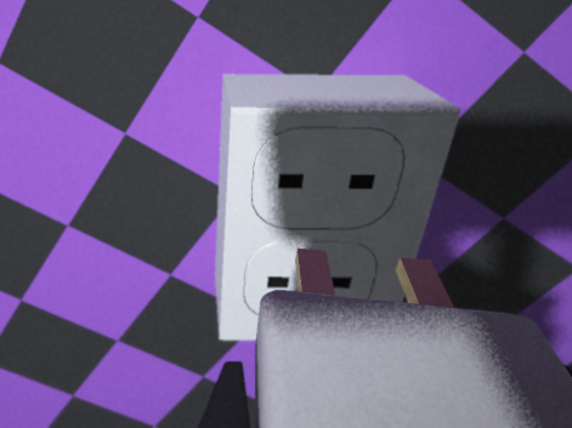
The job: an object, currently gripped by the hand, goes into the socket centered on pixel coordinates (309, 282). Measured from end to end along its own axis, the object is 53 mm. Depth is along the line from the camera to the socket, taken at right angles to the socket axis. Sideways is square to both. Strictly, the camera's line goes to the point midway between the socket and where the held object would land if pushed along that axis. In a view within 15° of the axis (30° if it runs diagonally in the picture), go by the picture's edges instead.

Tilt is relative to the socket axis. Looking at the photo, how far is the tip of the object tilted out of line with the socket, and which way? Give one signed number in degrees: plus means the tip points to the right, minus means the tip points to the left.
8.9°
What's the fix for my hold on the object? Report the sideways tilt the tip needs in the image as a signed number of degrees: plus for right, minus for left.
-8.9°
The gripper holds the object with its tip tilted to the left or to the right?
The tip is tilted to the right.
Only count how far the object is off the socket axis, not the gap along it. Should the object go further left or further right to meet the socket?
left
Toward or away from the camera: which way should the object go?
Away from the camera
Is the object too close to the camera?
Yes.
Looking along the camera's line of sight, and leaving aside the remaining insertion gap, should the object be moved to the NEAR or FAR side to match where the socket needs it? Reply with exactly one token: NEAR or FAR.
FAR
